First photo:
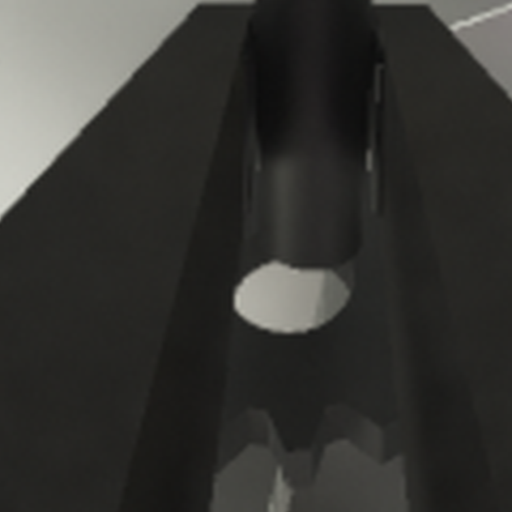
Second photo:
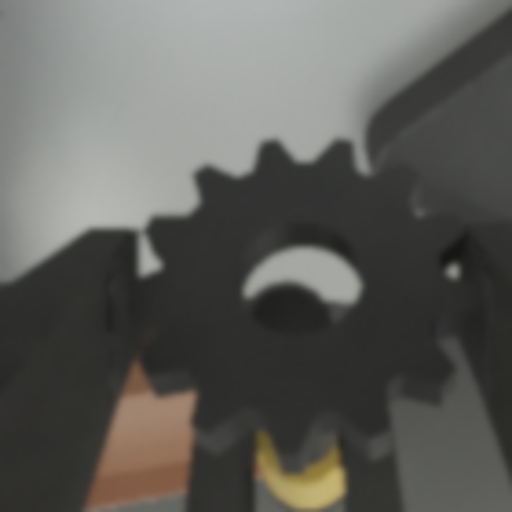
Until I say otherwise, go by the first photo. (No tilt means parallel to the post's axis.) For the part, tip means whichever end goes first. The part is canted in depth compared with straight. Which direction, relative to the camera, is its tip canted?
Toward the camera

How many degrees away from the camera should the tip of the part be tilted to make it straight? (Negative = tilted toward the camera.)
4.4°

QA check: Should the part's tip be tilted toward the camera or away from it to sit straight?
The tip should be tilted 4.4° away from the camera.

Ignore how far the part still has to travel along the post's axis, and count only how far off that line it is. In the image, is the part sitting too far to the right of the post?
No

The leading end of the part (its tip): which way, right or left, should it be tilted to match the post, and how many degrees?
Right, 2.1°

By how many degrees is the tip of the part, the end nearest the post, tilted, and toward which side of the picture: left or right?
2.1° to the left

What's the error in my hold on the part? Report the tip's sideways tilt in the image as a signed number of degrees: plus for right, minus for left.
-2.1°
